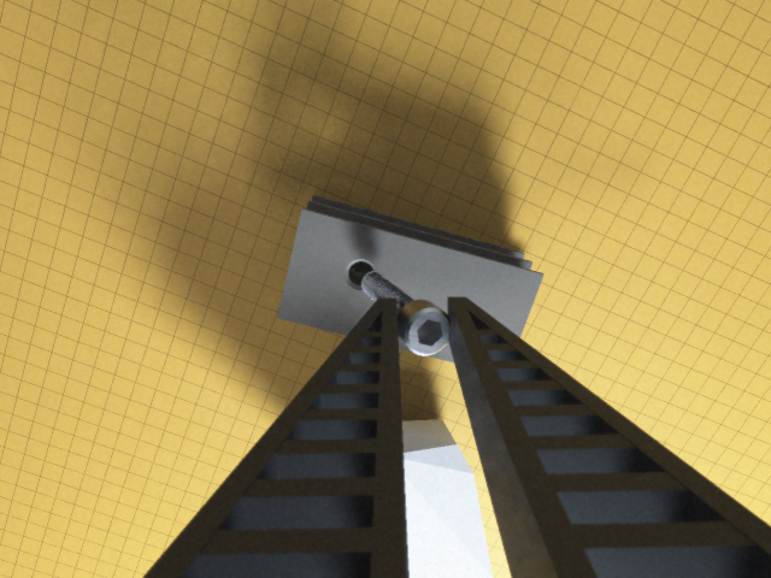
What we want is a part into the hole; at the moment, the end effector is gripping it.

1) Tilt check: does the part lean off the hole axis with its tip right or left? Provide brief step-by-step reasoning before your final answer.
Tip at [373, 282]
30 mm back along its center line: [406, 312]
If it were straight, that would be at [370, 316]
The difference has a component of 35.8 px right
At about 3.78 px/mm, that's 35.8 / 3.78 = 9.5 mm
Its rear end leans asin(9.5 / 30) = 18° that way, so its tip points left
Answer: left

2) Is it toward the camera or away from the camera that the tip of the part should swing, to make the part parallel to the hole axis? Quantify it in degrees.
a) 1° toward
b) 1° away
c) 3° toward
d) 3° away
c

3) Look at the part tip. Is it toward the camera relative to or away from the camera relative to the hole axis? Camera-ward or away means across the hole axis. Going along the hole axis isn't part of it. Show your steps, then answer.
Tip at [373, 282], hole at [361, 274]
Gap along the axis ≈ 5.0 mm
Pushed straight in, it lands at [373, 278]
Its miss has a component of 2.0 px away from the camera
Scale that way ≈ 2.98 px/mm
Offset = 2.0 / 2.98 = 0.7 mm
Answer: away

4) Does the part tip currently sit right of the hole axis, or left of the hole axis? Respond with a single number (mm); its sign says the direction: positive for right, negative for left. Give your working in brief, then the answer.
Tip at [373, 282], hole at [361, 274]
Gap along the axis ≈ 5.0 mm
Pushed straight in, it lands at [373, 278]
Its miss has a component of 12.5 px right
Scale that way ≈ 3.12 px/mm
Offset = 12.5 / 3.12 = 4.0 mm
Answer: 4.0
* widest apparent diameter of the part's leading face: 24 px
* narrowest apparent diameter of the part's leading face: 22 px
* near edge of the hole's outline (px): [362, 262]
